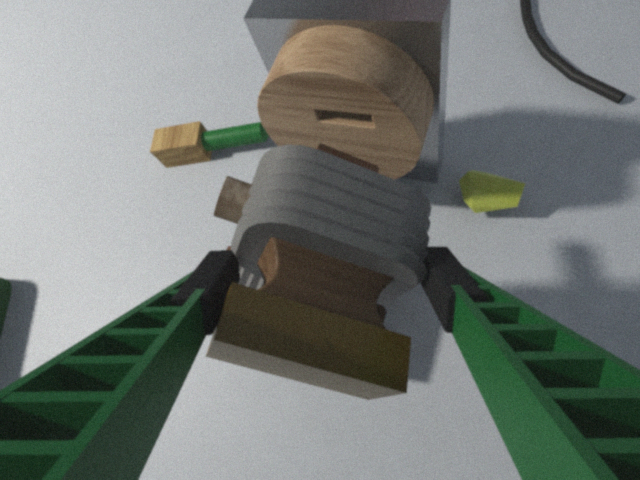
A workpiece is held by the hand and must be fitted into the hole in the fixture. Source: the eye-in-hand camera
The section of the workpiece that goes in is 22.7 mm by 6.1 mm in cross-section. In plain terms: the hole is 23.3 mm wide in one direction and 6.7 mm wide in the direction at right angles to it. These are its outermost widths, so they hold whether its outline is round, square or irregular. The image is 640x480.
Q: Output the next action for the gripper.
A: Tilt the workpiece's rear end 6 degrees left and 11 degrees to the far side, pivoting on its tip. Roll it 32 degrees counterclockwise, as seen from its rear end. Move the workpiece 6.2 mm left and 9.6 mm to the far side. Then slide it straight in.

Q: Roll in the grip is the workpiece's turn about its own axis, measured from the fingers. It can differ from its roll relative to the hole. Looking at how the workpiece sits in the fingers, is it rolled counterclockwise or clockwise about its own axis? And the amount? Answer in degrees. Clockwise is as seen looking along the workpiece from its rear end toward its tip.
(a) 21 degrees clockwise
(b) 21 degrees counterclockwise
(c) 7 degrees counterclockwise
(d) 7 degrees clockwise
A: a

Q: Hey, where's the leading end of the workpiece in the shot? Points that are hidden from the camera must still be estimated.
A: [346, 159]

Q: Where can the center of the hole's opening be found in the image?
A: [343, 118]

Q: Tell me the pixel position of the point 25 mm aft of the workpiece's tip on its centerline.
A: [334, 218]

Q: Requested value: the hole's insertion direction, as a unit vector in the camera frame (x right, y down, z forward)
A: [0.32, -0.89, 0.32]

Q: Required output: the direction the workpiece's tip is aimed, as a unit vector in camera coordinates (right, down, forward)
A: [0.19, -0.85, 0.49]

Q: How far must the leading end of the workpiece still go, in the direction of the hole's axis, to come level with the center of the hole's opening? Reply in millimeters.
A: 22.3 mm

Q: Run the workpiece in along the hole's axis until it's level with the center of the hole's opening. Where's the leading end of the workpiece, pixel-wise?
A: [364, 109]

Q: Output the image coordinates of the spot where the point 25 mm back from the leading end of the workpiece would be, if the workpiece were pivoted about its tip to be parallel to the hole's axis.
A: [323, 221]
